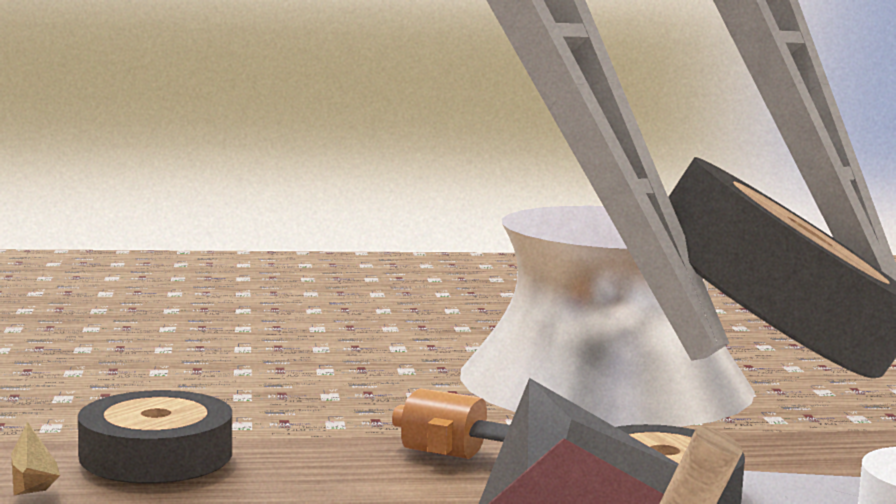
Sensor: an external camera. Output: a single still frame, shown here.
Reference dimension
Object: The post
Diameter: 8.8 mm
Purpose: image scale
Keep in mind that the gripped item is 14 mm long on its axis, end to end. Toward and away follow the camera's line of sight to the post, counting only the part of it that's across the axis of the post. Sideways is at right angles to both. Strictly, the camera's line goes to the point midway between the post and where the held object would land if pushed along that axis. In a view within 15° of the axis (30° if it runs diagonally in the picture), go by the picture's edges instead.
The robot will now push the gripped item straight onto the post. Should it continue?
No. Swing the gripped item's back end 9° left and 9° toward the camera, pivoting on its leading end. Move the gripped item 3.8 mm right and 1.3 mm toward the camera. Then guide it straight on.
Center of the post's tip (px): (718, 440)
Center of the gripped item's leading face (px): (762, 300)
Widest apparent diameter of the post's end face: 52 px
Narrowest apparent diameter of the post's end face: 19 px
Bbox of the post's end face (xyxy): [695, 426, 742, 455]
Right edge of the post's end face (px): (742, 452)
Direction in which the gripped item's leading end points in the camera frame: [-0.52, 0.83, 0.21]
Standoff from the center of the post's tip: 25.9 mm
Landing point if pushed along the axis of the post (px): (700, 428)
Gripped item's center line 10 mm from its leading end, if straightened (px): (788, 248)
